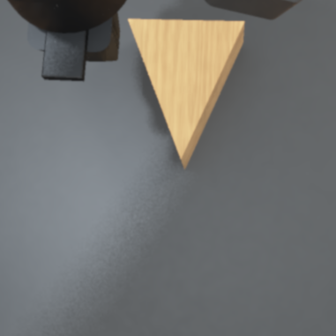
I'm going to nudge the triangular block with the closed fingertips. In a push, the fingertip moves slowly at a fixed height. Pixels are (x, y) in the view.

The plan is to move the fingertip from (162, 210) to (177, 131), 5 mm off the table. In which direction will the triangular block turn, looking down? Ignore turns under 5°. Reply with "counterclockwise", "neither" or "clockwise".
counterclockwise
